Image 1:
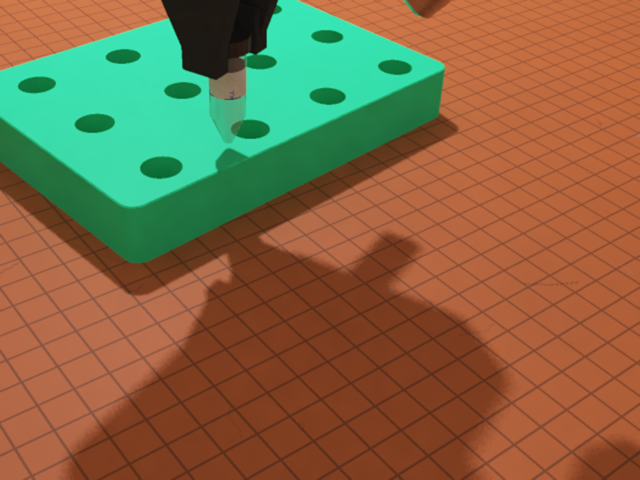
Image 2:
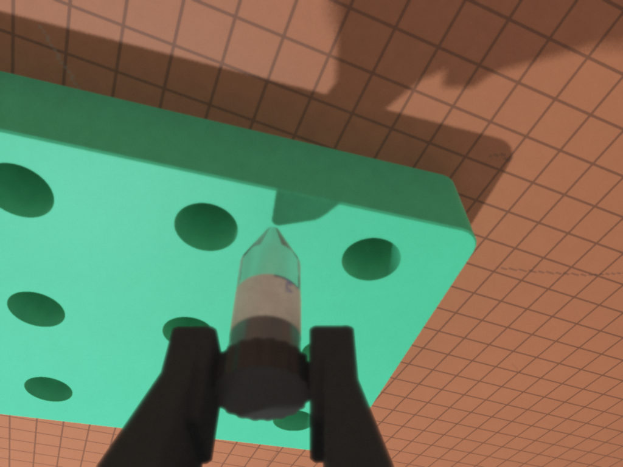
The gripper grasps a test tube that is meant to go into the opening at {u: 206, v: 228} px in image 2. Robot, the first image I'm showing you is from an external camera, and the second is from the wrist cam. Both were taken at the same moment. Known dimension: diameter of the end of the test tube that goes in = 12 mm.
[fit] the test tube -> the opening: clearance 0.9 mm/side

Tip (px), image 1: (228, 141)
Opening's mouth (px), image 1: (250, 129)
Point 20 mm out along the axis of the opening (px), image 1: (250, 77)
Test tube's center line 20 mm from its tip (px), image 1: (227, 88)
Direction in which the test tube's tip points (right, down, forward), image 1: [-0.06, 0.79, 0.61]
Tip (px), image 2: (272, 232)
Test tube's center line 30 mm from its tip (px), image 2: (264, 345)
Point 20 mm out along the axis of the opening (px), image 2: (189, 296)
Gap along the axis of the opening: 0.0025 m
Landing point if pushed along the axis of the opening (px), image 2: (273, 224)
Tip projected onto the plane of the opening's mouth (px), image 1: (228, 147)
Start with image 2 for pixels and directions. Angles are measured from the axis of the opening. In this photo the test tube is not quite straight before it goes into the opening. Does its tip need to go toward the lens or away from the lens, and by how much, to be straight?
Toward the lens, 2°
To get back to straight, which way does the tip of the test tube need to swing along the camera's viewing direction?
Toward the camera
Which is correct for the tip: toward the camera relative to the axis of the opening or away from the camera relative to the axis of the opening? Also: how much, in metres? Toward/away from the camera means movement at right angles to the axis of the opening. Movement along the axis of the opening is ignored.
Toward, 0.0041 m
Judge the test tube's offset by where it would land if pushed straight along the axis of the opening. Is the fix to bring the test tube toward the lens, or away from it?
Away from the lens, 4.1 mm.
